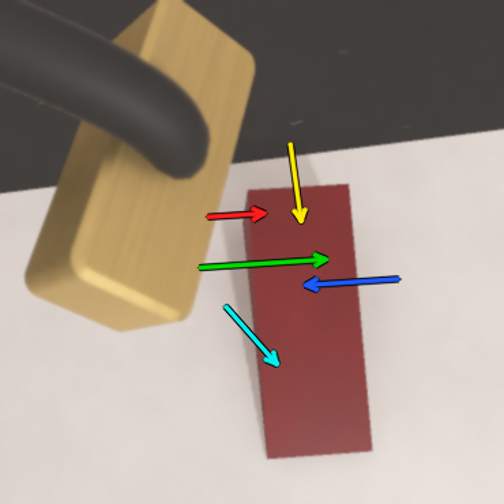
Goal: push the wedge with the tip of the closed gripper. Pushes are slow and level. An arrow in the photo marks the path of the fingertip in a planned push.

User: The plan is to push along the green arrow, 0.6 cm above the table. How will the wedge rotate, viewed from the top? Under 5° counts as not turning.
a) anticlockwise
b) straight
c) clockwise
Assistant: c
